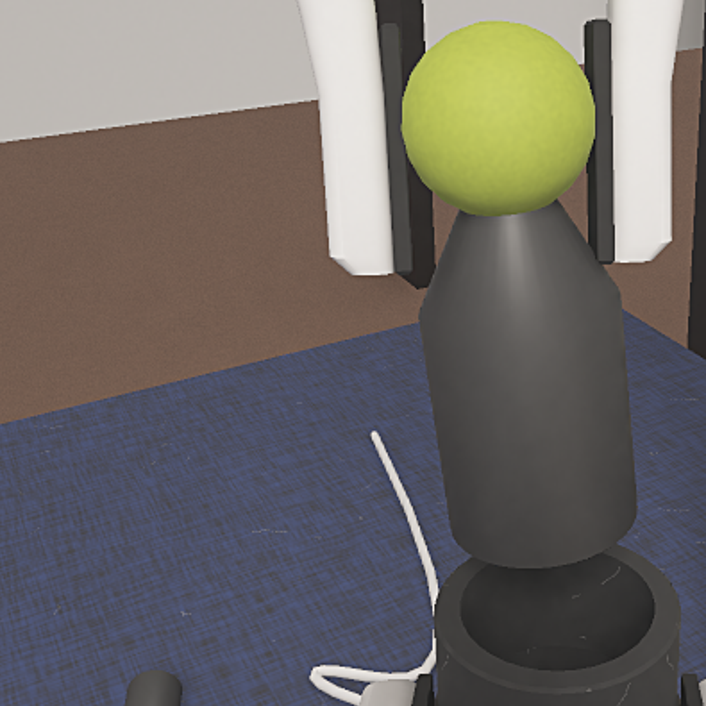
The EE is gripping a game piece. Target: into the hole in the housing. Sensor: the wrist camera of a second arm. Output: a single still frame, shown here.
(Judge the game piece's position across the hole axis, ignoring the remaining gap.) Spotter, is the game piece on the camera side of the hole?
No
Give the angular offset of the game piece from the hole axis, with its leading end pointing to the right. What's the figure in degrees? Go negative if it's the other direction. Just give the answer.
5
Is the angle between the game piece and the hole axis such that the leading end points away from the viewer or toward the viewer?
toward
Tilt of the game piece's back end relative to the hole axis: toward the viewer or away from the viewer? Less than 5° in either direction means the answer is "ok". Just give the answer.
ok
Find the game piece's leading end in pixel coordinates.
(544, 516)
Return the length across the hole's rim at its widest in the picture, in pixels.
195
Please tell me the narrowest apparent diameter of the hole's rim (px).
124
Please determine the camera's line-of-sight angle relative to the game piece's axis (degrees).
58
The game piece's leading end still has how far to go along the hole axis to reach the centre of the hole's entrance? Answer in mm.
7.1 mm
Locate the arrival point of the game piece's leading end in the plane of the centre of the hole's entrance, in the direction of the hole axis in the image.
(544, 567)
